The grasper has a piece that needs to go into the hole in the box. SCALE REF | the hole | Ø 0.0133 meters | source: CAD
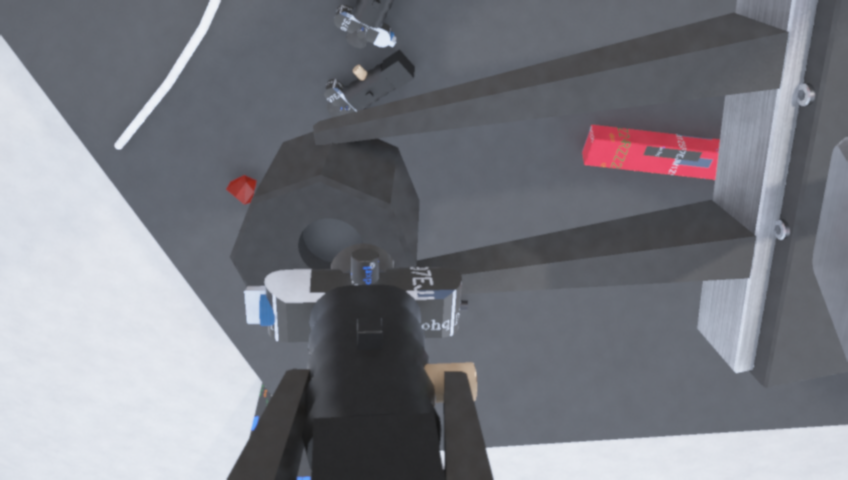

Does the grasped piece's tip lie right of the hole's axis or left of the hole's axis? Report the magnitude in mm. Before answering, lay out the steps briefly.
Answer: Tip at [362, 270], hole at [331, 248]
Gap along the axis ≈ 15.5 mm
Pushed straight in, it lands at [370, 230]
Its miss has a component of 34.2 px right
Scale that way ≈ 5.02 px/mm
Offset = 34.2 / 5.02 = 6.8 mm
Answer: Right, 6.8 mm
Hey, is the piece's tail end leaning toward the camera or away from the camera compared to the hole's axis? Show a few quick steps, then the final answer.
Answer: If it were straight, the piece would be seen about 31° from end-on
It's seen about 30° from end-on
Its tail end leans 31 - 30 = 1° toward the camera, so its tip points away from the camera
Answer: Toward
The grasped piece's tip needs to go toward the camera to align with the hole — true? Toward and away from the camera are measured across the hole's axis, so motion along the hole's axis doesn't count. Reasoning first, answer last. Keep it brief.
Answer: Tip at [362, 270], hole at [331, 248]
Gap along the axis ≈ 15.5 mm
Pushed straight in, it lands at [370, 230]
Its miss has a component of 25.2 px toward the camera
Scale that way ≈ 4.37 px/mm
Offset = 25.2 / 4.37 = 5.8 mm
Answer: No
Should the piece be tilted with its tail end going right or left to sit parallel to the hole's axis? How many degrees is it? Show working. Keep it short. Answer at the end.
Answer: Tip at [362, 270]
30 mm back along its center line: [369, 377]
If it were straight, that would be at [343, 380]
The difference has a component of 24.9 px right
At about 7.07 px/mm, that's 24.9 / 7.07 = 3.5 mm
Its tail end leans asin(3.5 / 30) = 7° that way, so its tip points left
Answer: Left, 7°
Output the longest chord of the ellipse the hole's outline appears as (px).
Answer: 66 px
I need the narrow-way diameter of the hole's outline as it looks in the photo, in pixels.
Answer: 57 px
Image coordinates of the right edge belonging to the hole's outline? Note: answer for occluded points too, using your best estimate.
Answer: [363, 255]
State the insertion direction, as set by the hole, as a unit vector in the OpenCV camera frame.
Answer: [0.01, -0.47, 0.88]
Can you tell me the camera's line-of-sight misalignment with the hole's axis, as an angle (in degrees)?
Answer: 30°
